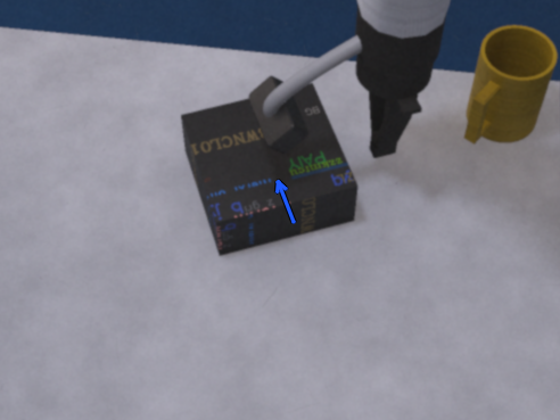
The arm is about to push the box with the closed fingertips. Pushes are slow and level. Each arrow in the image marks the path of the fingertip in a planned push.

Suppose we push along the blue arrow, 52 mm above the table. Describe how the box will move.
It slides along with almost no turn.
